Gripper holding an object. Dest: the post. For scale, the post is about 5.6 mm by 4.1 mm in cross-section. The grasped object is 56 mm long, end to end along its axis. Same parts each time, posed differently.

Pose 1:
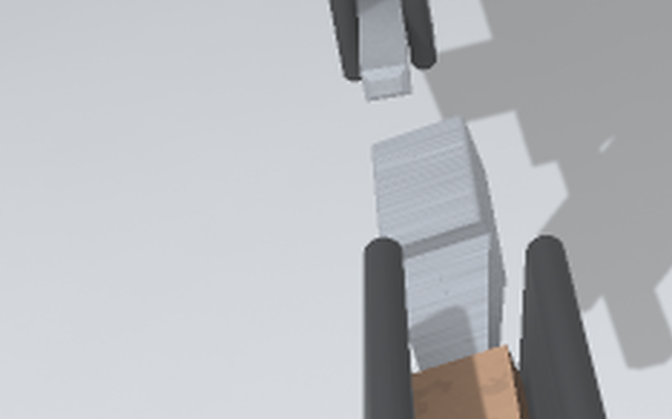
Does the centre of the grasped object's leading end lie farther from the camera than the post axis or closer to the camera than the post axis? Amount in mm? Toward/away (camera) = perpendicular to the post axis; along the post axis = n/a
Closer, 2.1 mm

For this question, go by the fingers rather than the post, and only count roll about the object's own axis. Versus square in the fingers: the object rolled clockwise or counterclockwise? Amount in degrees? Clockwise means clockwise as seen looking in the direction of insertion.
Counterclockwise, 20°

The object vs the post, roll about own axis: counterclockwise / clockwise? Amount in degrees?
Counterclockwise, 10°

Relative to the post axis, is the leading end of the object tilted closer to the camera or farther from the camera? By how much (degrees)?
Closer, 6°
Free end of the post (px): (386, 86)

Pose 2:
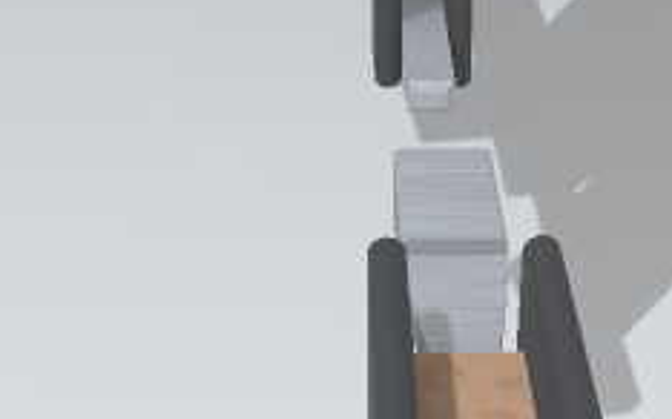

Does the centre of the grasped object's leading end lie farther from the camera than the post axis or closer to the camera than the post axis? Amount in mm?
0.0 mm

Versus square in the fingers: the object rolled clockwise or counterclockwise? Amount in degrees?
0°

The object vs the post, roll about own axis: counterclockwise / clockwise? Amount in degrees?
0°

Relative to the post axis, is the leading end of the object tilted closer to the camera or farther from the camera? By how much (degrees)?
0°
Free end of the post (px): (431, 99)

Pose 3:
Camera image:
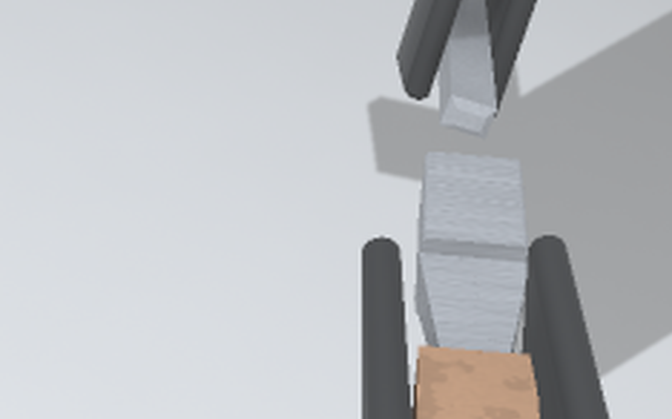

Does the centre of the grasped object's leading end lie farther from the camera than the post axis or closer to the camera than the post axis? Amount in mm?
Farther, 1.1 mm

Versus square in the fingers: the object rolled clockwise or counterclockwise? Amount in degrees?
Clockwise, 4°

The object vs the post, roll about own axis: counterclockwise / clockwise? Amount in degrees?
Counterclockwise, 13°

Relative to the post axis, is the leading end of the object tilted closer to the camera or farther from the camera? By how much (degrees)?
0°
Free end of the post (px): (468, 121)

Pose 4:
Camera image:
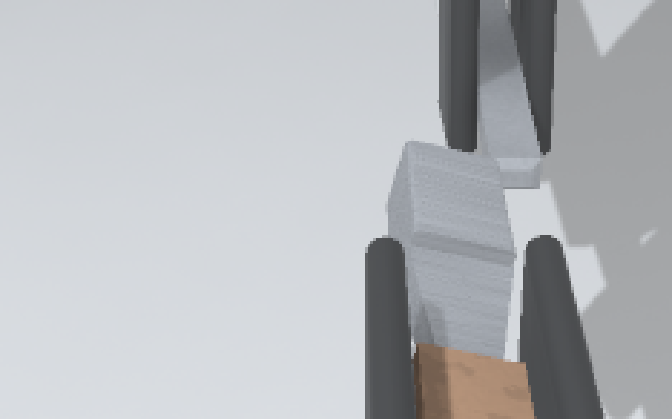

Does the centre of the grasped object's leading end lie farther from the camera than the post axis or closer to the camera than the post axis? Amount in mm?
Closer, 2.1 mm

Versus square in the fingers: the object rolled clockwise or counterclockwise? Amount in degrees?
Clockwise, 15°

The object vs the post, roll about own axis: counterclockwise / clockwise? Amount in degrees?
Clockwise, 15°

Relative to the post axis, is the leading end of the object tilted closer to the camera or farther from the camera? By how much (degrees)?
Farther, 1°
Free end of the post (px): (515, 178)

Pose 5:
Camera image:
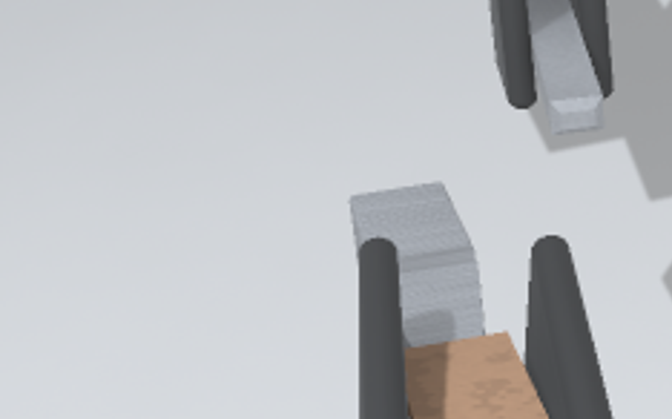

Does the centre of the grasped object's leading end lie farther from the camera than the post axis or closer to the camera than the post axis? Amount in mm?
Farther, 8.0 mm

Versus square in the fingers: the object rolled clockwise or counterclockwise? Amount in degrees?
Counterclockwise, 7°

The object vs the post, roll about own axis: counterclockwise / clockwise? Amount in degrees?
Clockwise, 1°

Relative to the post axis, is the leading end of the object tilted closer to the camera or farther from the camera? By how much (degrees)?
Farther, 9°
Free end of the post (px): (578, 119)
